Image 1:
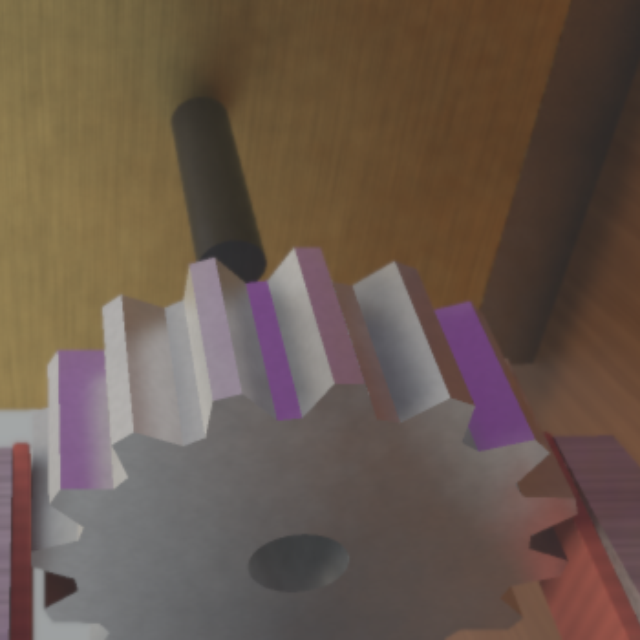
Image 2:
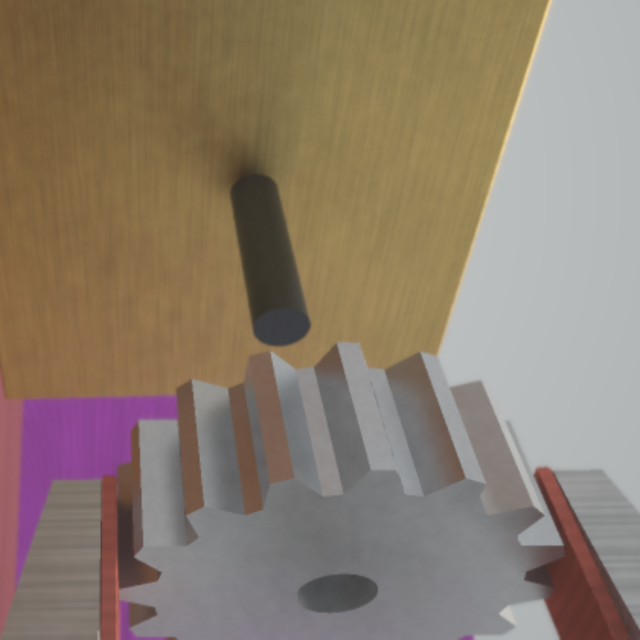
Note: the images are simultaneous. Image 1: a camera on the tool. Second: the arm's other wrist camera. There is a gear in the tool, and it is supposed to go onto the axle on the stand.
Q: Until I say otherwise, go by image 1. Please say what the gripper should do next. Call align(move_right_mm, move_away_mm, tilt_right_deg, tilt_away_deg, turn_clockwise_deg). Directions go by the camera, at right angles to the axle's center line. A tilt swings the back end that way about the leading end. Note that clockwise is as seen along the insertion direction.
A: align(0.0, 0.1, 0, 0, 0)
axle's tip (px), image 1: (232, 266)
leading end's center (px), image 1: (267, 423)
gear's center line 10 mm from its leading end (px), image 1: (285, 507)
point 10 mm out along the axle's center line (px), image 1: (245, 325)
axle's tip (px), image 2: (281, 327)
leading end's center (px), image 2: (311, 470)
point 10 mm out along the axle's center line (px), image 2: (292, 381)
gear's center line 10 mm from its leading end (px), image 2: (326, 544)
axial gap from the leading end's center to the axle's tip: 24 mm
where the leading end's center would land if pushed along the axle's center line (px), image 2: (281, 328)
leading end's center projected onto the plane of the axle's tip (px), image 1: (232, 265)
